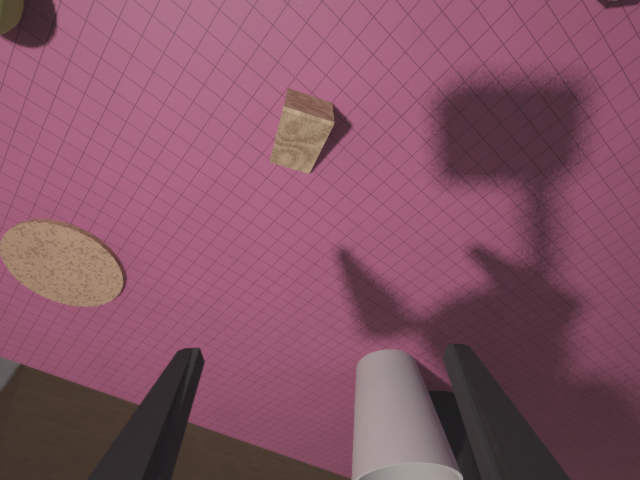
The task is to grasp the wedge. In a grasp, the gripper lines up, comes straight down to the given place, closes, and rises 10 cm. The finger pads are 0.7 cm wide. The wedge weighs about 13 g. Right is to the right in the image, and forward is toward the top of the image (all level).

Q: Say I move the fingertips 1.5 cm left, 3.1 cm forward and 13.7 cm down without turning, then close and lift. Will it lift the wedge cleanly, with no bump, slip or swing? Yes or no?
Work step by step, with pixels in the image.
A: Open fingertips: (227, 108) and (358, 105)
Their height above the table: 0.7 cm
Way in: clear.
The fingers overlap it by 2.6 cm from their tips.
Width at the pads: 2.7 cm
Once gripped, the pads press on it about 5° from head-on.
Weight: about 13 g
Center of mass: (301, 129), 1.3 cm horizontally from the middle of where it's gripped
The pads can hold that.
Answer: Yes

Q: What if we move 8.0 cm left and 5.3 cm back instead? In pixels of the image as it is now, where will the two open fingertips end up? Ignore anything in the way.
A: (27, 437) and (212, 434)

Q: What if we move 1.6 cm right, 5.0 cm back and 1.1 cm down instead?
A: (273, 404) and (450, 402)
